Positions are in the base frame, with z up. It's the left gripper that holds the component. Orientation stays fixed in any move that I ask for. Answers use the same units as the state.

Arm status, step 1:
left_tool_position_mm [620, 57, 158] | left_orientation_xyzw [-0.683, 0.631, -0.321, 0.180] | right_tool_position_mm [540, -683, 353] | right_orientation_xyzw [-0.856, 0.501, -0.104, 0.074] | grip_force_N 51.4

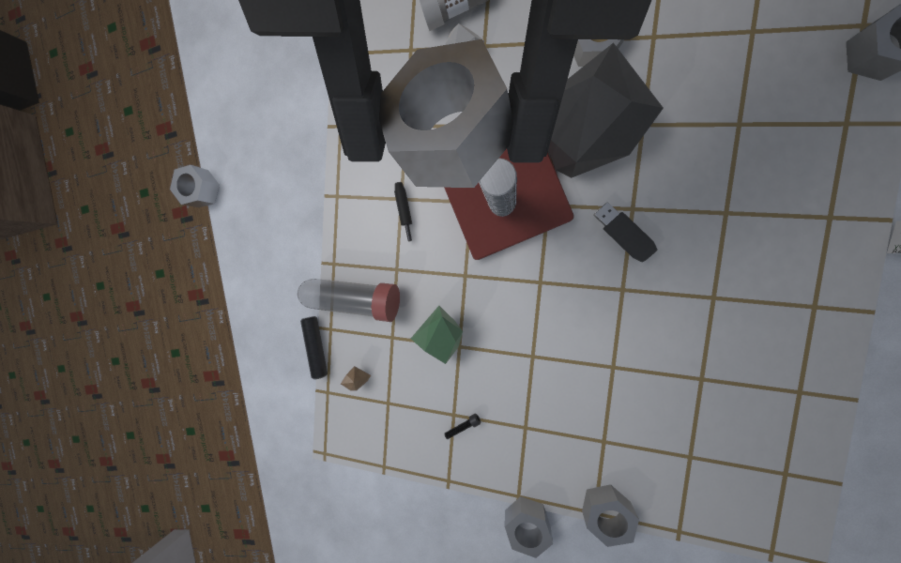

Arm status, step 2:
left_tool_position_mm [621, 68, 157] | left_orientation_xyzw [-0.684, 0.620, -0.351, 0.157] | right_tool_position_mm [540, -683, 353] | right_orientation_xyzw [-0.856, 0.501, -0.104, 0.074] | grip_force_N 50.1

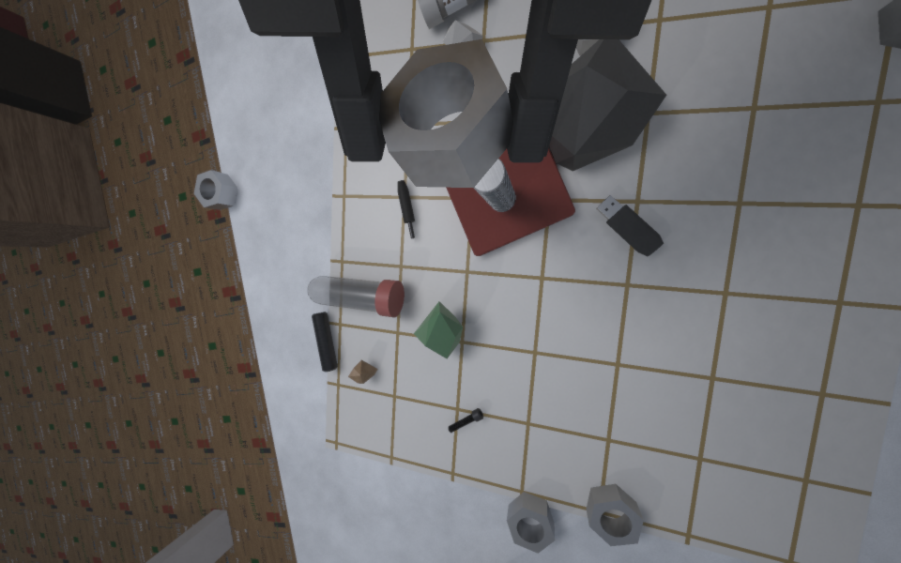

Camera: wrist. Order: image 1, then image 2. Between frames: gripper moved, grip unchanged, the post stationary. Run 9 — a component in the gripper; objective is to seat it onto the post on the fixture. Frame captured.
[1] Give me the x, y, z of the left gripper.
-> [621, 68, 157]
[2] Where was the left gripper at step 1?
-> [620, 57, 158]
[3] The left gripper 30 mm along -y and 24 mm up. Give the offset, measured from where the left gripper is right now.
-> [0, -30, 24]
